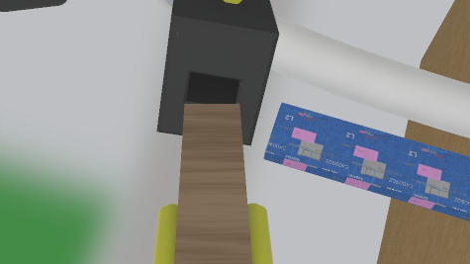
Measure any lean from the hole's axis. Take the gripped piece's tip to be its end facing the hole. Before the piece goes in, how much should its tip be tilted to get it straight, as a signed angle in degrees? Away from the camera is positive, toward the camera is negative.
+3°
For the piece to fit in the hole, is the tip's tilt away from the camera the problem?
No
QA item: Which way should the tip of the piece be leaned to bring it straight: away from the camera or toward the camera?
The tip should be leaned 3° away from the camera.
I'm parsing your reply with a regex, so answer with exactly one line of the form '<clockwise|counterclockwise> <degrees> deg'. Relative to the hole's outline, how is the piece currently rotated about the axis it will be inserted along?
counterclockwise 10 deg
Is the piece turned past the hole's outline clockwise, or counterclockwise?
counterclockwise
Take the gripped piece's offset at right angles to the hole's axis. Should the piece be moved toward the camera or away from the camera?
away from the camera
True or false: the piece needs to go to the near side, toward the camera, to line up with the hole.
False
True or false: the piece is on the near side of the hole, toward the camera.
True
